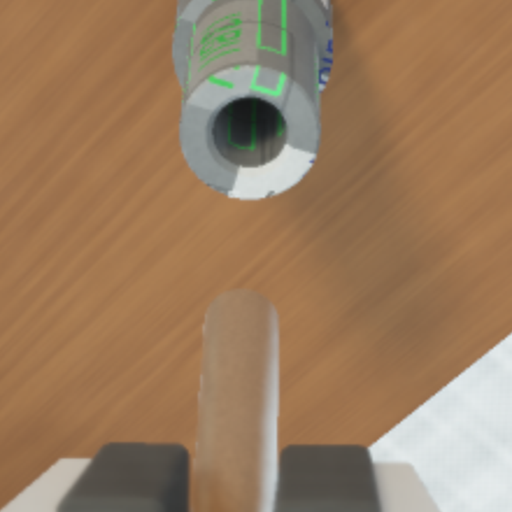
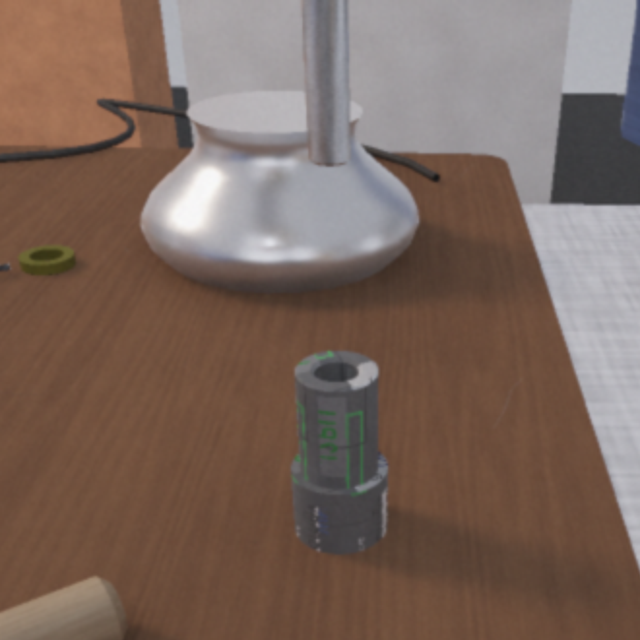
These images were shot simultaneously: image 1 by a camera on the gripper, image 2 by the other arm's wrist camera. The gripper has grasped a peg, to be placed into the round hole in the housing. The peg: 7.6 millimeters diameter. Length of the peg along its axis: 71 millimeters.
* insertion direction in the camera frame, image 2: [-0.02, 0.82, 0.57]
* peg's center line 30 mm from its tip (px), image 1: [234, 494]
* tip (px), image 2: [329, 161]
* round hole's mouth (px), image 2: [336, 369]
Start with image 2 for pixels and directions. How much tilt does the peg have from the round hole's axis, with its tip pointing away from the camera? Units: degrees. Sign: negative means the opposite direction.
0
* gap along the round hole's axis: 42.1 mm
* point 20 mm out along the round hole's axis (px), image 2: [333, 277]
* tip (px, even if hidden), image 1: [241, 318]
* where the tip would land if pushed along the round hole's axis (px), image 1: [248, 135]
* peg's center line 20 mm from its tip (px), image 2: [325, 38]
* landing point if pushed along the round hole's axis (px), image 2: [335, 369]
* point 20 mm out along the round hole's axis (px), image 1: [246, 215]
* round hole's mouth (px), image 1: [249, 135]
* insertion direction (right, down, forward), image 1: [0.02, -0.67, 0.75]
